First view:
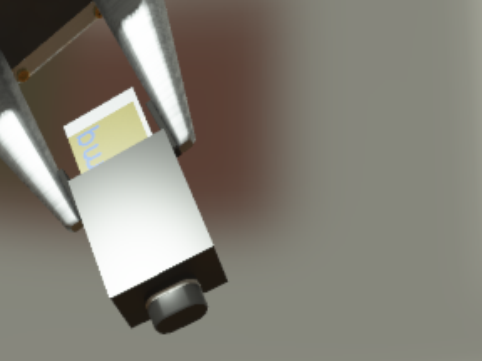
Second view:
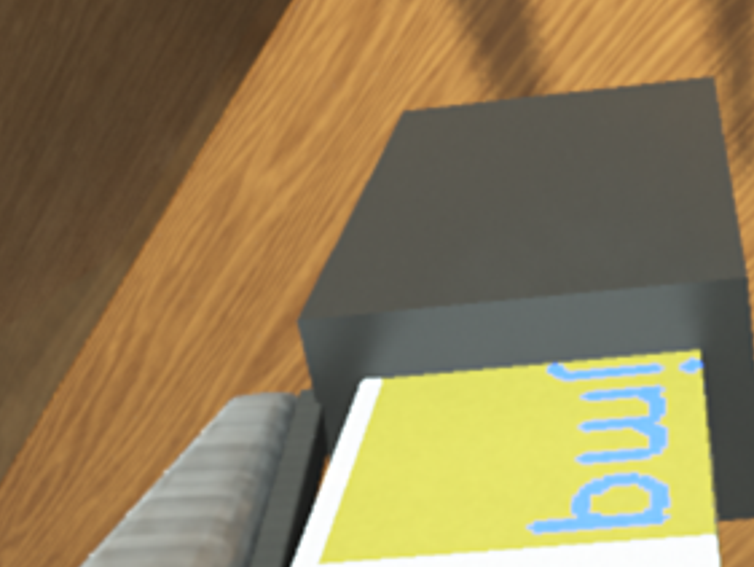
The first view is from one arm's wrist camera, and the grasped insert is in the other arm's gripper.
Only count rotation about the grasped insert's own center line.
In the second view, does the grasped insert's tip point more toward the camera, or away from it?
Away
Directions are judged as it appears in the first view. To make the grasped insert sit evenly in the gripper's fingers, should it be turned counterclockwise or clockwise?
Counterclockwise
